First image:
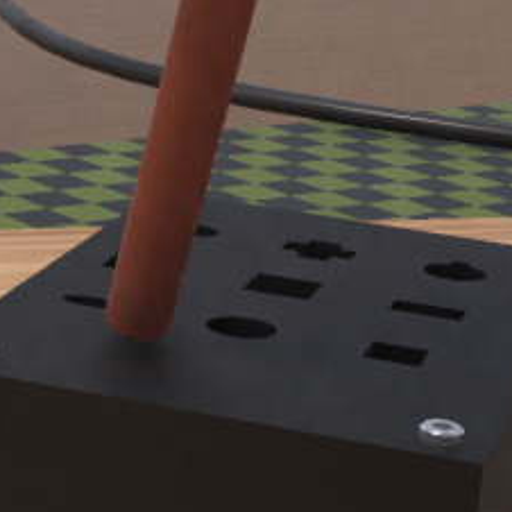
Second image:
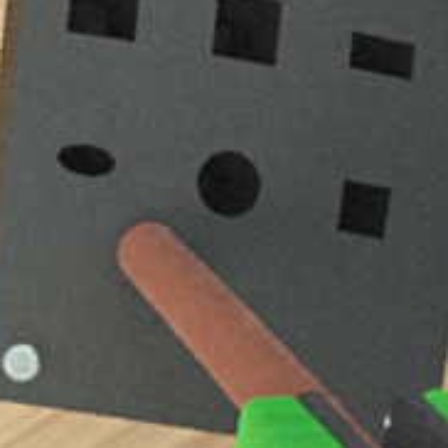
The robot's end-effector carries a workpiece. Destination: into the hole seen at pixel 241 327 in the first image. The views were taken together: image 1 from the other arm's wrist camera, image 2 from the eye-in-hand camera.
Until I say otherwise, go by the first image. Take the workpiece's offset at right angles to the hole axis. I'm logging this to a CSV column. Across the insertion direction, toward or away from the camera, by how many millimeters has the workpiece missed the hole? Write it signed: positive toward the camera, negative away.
7
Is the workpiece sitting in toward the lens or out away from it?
in
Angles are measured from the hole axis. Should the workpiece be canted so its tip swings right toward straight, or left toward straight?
Right
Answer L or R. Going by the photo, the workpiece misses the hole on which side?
L
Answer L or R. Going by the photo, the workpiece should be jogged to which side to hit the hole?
R
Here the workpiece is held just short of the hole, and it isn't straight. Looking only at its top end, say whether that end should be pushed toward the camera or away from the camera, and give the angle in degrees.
Away from the camera, 19°
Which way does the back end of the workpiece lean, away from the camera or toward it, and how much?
Toward the camera, 19 degrees.
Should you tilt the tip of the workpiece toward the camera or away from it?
toward
